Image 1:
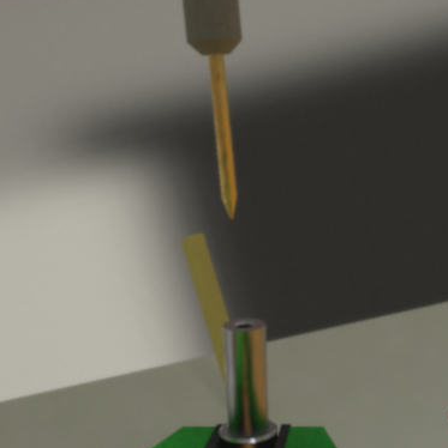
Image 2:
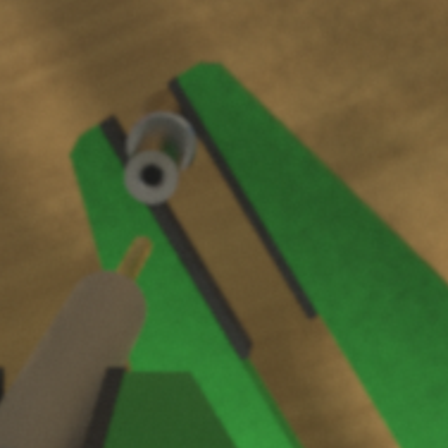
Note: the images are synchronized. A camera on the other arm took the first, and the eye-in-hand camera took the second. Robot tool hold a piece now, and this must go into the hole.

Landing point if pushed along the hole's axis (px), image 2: (158, 200)
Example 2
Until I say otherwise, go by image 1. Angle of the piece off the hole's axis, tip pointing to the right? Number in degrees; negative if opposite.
3
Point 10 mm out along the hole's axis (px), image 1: (242, 267)
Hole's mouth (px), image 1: (244, 324)
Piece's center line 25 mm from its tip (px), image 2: (111, 301)
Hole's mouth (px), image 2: (151, 177)
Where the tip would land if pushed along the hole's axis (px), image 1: (236, 330)
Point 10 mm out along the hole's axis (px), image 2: (145, 195)
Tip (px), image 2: (146, 238)
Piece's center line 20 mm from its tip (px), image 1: (219, 92)
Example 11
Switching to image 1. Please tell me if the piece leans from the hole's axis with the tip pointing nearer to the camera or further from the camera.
Nearer
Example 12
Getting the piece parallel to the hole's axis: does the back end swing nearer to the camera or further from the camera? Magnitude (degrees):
Nearer, 2 degrees
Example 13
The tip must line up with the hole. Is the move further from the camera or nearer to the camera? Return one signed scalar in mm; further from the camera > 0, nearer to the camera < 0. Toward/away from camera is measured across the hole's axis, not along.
3.0
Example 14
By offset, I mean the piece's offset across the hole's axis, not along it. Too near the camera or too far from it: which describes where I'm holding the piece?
Too near the camera.
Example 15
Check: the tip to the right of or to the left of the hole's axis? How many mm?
Left, 1.4 mm
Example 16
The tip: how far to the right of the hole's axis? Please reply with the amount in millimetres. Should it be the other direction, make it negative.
-1.4
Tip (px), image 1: (231, 218)
